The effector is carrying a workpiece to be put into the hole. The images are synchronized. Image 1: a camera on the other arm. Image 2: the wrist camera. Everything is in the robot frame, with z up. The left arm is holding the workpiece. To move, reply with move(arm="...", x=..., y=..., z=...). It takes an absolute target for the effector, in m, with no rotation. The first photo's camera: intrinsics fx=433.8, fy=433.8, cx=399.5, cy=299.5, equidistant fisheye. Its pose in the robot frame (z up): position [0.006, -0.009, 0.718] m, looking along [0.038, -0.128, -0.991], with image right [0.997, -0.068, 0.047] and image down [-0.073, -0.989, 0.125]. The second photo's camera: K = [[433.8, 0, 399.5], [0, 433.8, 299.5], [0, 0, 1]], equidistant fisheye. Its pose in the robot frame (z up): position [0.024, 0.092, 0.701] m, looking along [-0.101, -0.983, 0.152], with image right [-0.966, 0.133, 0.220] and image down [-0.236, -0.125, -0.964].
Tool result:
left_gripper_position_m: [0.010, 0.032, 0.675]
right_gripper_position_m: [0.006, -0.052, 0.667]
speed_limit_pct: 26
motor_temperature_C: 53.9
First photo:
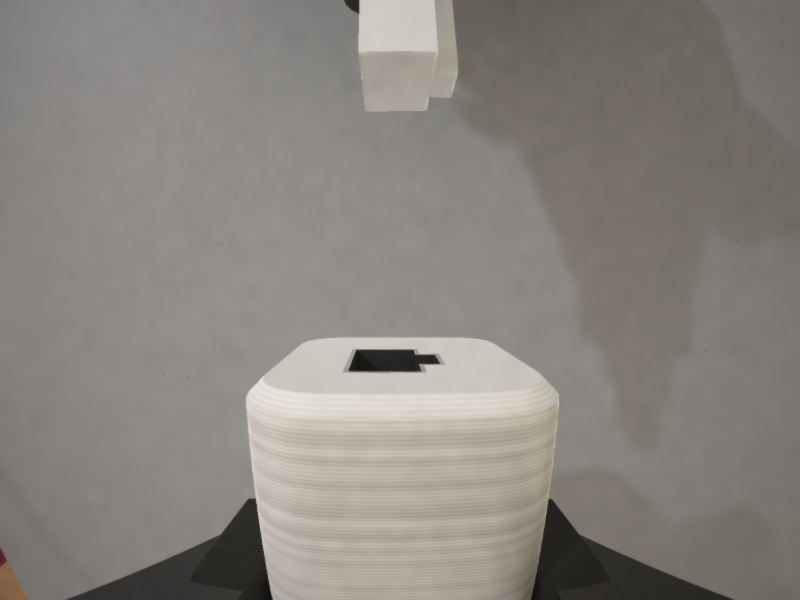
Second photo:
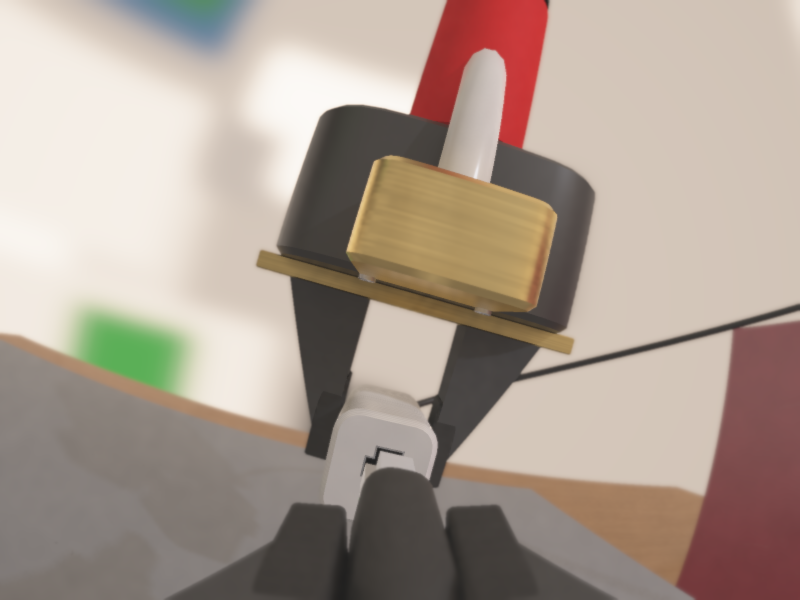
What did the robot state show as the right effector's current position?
[0.006, -0.052, 0.667]
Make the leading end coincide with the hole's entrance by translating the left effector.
move(arm="left", x=0.007, y=0.005, z=0.670)
